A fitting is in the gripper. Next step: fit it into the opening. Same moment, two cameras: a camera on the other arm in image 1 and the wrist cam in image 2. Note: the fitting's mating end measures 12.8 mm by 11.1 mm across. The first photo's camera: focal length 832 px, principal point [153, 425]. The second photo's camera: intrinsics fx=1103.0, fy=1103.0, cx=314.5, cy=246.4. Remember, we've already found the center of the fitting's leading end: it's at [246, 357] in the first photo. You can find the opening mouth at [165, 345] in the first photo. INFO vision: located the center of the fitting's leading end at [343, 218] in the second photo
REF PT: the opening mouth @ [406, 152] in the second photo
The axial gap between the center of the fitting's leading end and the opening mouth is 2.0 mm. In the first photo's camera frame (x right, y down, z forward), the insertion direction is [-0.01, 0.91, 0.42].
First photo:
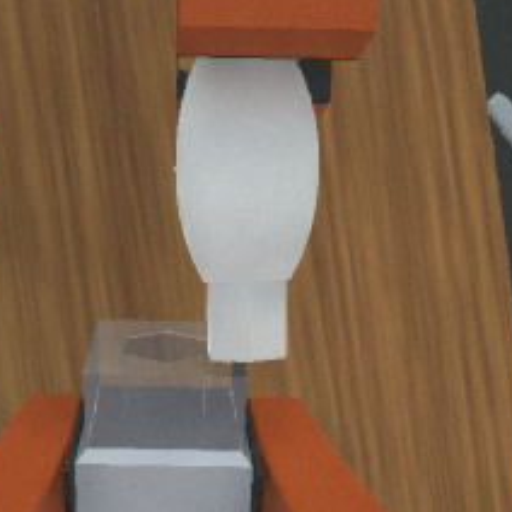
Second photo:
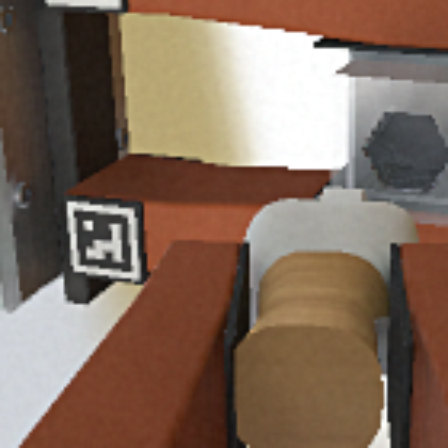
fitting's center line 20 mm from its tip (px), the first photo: [243, 219]
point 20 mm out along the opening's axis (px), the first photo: [168, 220]
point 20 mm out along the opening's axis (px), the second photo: [372, 191]
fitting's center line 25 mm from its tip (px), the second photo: [332, 268]
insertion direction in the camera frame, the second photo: [0.33, -0.36, 0.87]
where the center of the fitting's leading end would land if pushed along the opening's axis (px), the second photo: [347, 214]
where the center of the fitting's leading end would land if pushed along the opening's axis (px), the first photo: [245, 369]
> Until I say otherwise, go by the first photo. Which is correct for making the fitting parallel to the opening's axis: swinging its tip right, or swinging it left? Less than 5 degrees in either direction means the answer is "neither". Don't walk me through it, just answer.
neither
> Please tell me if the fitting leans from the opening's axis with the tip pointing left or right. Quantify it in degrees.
4 degrees right
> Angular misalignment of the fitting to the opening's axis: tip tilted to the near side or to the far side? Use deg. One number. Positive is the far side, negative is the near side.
-14
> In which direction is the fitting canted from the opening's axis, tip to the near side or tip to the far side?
near side
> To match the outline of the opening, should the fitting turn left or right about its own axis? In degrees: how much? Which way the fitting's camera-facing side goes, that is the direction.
0 degrees
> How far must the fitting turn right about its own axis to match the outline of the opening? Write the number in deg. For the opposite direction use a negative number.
0
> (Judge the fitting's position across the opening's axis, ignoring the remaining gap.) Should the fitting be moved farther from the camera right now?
Yes
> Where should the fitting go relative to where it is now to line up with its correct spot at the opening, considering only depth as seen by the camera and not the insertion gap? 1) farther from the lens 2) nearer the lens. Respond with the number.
1
